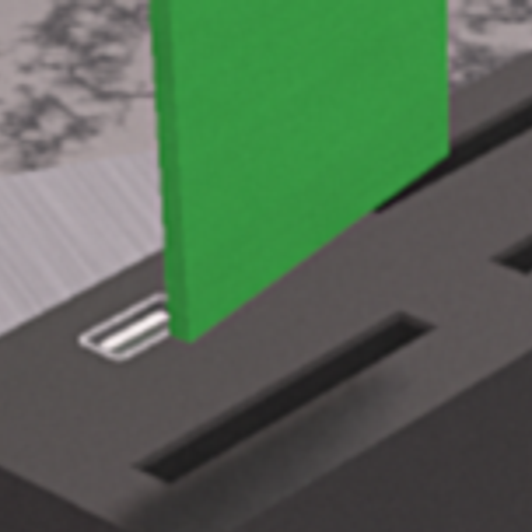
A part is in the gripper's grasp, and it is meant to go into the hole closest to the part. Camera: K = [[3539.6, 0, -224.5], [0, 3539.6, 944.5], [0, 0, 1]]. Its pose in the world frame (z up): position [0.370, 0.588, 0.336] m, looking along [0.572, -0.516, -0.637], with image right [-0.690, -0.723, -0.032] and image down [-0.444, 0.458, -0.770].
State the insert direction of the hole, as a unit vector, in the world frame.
[0.00, 0.00, -1.00]

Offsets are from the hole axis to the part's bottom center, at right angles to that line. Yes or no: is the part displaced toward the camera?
No

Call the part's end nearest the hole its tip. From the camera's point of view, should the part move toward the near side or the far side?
Toward the near side.

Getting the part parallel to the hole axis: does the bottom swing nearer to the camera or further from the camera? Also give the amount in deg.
6° nearer

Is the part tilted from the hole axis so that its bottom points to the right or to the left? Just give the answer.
right

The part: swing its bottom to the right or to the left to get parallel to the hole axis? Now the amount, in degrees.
5° left

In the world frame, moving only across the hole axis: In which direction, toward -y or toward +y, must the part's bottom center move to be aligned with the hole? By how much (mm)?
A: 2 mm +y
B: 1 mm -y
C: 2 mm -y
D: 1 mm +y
A

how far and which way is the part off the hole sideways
1 mm right

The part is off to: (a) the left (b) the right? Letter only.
b

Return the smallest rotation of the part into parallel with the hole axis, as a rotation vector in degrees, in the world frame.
[7, 0, 0]

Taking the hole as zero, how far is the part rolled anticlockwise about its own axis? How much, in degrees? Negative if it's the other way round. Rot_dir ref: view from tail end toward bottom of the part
0

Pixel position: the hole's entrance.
x=288, y=394

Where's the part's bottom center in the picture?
x=311, y=243

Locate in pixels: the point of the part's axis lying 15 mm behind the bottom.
x=307, y=114

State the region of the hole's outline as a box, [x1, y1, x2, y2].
[138, 313, 430, 480]

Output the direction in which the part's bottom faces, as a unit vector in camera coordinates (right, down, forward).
[0.13, 0.71, 0.69]

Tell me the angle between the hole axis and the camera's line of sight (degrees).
59

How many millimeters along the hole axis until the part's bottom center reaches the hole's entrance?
17 mm

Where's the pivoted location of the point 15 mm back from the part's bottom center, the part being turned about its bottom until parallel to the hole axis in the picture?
x=320, y=107

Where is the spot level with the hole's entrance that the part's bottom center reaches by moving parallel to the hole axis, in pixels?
x=300, y=388
